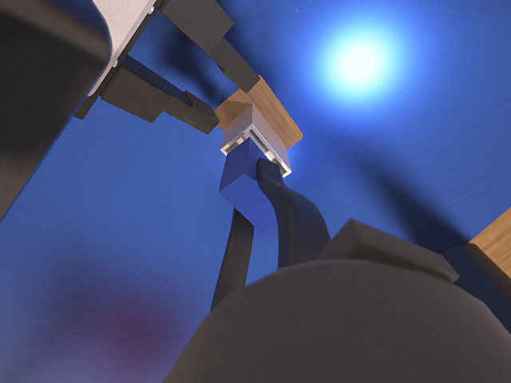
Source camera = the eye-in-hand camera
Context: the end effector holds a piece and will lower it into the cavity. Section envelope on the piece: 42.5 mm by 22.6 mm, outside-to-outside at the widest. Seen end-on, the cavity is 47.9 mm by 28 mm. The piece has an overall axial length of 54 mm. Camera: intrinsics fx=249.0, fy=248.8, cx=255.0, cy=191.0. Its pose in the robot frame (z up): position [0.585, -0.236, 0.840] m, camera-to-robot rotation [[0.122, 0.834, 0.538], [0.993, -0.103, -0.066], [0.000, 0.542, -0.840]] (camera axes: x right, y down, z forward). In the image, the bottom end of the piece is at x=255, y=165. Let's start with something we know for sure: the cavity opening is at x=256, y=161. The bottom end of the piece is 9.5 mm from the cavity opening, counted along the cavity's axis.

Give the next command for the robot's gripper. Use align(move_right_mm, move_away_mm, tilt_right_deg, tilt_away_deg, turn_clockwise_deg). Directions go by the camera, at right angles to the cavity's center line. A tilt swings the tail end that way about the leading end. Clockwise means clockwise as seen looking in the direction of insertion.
align(0.9, 1.4, 0, 0, 0)

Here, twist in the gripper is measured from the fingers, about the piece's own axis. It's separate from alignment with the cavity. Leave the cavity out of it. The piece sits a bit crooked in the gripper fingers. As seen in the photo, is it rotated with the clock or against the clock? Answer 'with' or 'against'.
with

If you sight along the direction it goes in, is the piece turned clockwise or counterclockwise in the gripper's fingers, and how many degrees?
Clockwise, 26 degrees

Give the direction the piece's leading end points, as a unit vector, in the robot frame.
[0.00, 0.00, -1.00]

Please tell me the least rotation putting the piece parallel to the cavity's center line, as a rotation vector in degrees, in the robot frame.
[0, 0, 0]

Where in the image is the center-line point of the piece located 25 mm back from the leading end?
x=255, y=181

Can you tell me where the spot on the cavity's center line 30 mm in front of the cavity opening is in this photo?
x=256, y=179

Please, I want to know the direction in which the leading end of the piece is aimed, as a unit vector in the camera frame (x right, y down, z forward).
[0.00, -0.54, 0.84]

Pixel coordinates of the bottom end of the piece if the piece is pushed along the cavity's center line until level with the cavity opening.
x=255, y=159

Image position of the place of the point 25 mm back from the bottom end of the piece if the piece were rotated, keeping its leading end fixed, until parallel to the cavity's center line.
x=255, y=181
